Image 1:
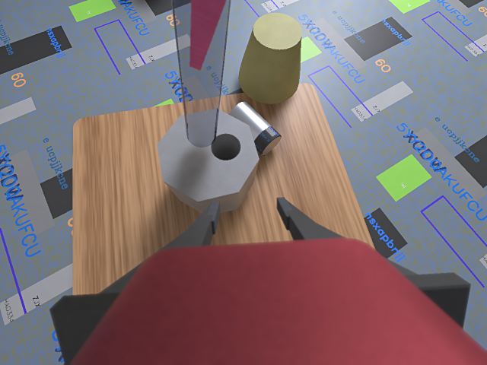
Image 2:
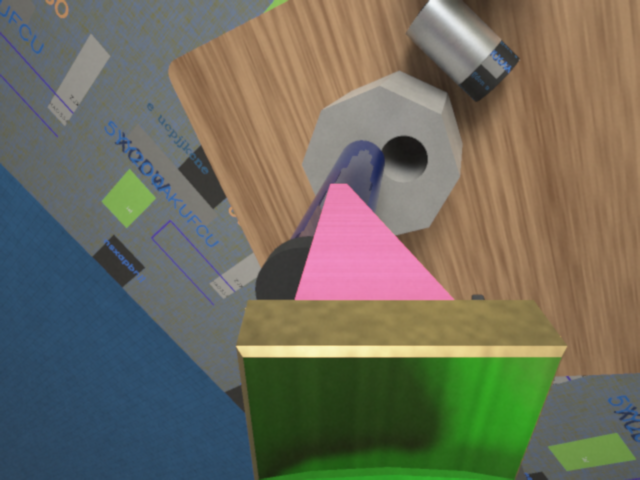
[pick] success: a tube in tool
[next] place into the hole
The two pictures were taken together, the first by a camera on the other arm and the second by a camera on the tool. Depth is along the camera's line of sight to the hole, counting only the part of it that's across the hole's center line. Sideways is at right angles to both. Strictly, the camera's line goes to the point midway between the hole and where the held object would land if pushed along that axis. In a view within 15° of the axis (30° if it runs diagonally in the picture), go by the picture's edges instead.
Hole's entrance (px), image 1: [225, 146]
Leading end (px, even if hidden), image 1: [201, 134]
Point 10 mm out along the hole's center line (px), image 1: [225, 141]
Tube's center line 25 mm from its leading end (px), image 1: [201, 118]
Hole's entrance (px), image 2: [403, 159]
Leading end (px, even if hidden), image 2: [362, 162]
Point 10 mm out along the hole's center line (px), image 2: [400, 164]
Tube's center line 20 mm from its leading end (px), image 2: [358, 173]
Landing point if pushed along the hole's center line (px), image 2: [367, 155]
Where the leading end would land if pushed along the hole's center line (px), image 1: [203, 142]
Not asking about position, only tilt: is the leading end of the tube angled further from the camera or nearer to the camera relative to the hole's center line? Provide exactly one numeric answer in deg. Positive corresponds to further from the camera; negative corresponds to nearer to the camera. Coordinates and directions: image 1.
0
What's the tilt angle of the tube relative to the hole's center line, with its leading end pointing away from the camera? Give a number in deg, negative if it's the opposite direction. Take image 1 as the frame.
0
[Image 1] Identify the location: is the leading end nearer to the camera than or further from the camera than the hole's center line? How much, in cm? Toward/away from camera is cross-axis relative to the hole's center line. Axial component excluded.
0.8 cm further
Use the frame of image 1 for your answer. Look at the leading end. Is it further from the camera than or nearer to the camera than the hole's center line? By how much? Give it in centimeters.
0.8 cm further
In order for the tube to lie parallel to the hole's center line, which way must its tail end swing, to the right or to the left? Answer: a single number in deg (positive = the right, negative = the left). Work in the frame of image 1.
-7
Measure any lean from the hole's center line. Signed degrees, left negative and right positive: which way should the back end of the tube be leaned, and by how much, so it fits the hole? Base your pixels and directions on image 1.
-7°
